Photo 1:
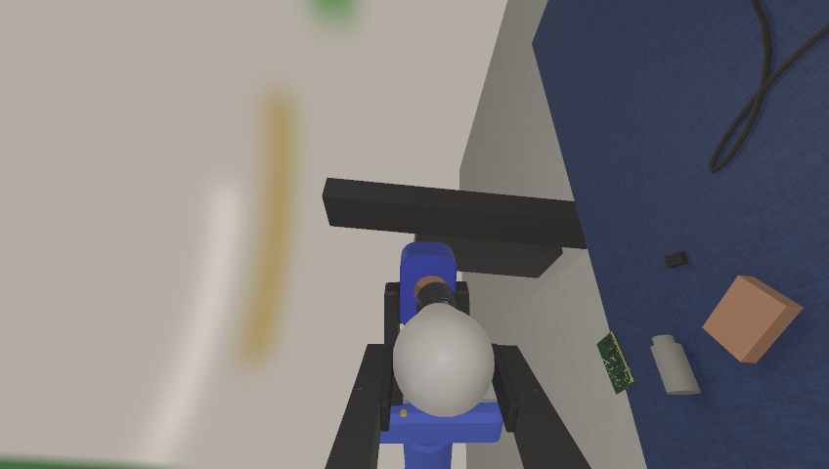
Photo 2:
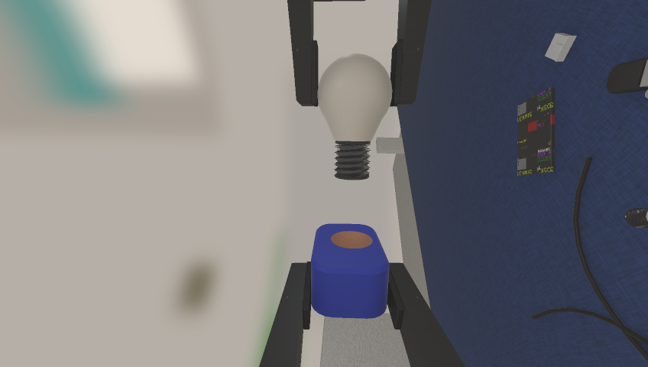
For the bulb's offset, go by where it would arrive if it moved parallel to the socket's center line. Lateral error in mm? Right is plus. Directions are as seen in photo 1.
1.7 mm

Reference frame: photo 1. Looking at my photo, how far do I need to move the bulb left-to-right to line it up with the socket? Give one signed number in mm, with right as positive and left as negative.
-1.7 mm

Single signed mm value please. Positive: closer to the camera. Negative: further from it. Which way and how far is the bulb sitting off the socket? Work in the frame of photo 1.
12.0

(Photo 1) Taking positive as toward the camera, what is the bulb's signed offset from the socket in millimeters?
+12.0 mm

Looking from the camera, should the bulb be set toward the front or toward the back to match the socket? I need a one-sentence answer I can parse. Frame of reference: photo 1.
It should be set toward the back.
